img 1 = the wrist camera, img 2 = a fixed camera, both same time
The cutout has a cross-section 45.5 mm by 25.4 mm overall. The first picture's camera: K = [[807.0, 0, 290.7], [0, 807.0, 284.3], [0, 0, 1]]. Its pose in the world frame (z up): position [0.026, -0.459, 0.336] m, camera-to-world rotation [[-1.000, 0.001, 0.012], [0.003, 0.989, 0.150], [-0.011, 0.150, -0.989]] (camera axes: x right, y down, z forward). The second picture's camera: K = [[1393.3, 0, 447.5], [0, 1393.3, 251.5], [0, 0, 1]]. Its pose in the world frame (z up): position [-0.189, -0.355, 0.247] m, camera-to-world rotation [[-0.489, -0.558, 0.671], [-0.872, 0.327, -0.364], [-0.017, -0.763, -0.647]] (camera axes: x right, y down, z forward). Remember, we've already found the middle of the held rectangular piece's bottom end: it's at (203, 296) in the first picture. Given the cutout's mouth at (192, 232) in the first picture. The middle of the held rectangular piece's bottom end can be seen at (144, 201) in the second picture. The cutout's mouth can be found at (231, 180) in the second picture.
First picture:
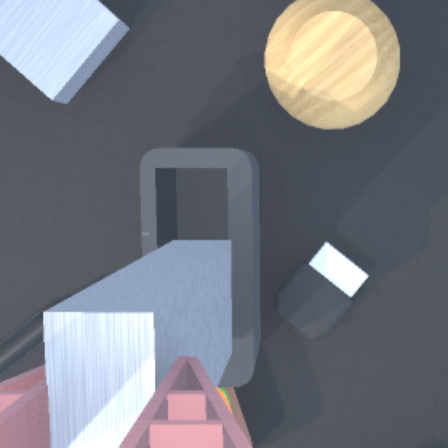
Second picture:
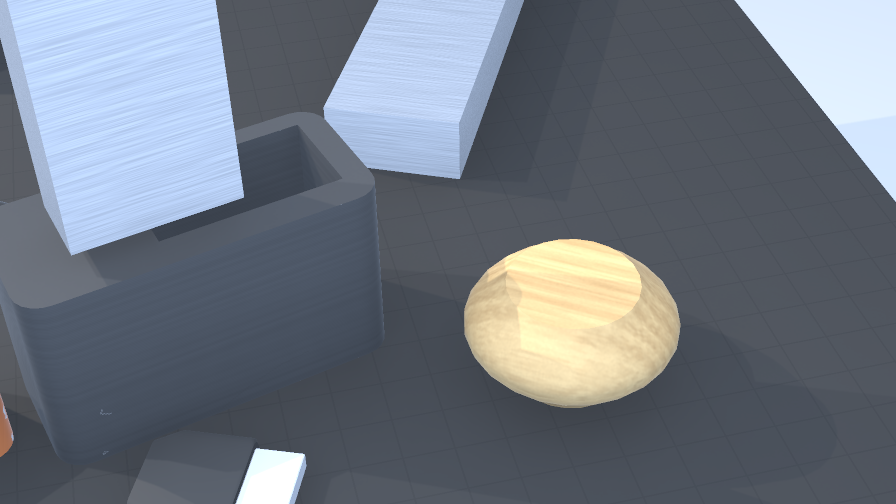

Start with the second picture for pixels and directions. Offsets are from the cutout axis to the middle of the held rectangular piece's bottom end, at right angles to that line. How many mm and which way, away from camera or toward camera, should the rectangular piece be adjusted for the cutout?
9.8 mm away from the camera.
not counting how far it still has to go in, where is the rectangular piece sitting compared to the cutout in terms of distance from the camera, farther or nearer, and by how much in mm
nearer, 9.8 mm
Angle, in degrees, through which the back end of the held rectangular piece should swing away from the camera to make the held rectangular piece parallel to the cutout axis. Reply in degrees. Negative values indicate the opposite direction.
-1
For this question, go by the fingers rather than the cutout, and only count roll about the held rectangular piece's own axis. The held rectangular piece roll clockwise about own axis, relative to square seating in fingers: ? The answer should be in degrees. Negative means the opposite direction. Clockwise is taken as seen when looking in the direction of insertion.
0
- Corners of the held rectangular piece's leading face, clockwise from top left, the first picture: (174, 239), (230, 239), (232, 351), (176, 351)
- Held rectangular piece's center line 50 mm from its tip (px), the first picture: (180, 324)
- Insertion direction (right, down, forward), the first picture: [0.01, -0.15, 0.99]
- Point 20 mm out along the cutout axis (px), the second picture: (221, 109)
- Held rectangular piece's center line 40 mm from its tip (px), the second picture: (113, 47)
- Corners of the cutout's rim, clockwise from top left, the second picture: (120, 181), (297, 124), (342, 178), (158, 241)
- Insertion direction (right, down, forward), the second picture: [0.02, 0.76, 0.65]
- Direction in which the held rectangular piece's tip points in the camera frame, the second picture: [0.02, 0.77, 0.64]
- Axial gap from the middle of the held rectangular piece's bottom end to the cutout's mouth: 5.1 mm
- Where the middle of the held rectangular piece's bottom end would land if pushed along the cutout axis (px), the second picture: (147, 219)
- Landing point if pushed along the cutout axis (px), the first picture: (205, 294)
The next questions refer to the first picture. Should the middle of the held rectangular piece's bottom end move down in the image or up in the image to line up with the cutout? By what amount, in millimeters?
Up, 22.2 mm
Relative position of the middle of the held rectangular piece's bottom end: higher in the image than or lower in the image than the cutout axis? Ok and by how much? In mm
Lower, 22.2 mm
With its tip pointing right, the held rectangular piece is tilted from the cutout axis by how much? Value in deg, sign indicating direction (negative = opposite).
+1
